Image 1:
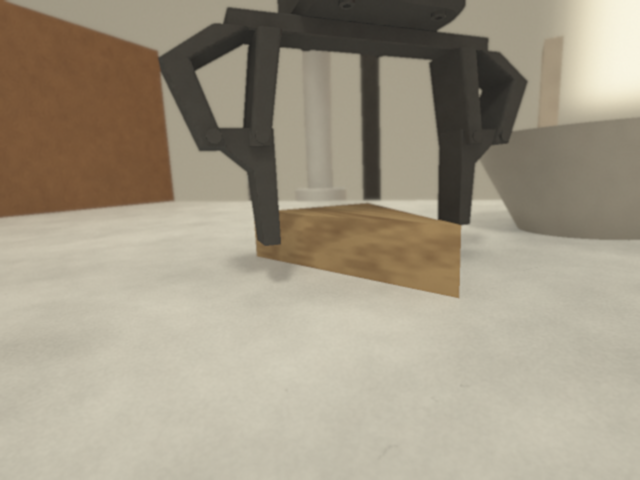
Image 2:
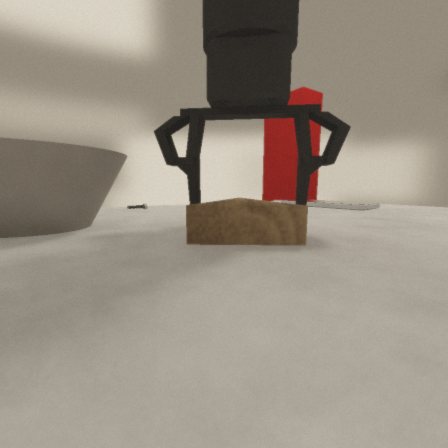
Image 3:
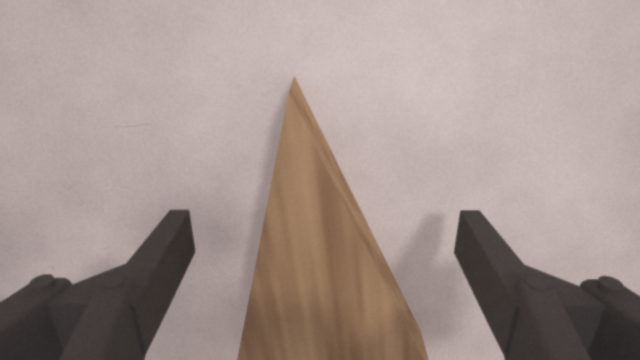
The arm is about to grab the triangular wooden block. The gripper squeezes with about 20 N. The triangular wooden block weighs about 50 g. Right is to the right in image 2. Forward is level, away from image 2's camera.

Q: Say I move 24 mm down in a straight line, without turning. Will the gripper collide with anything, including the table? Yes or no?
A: Yes
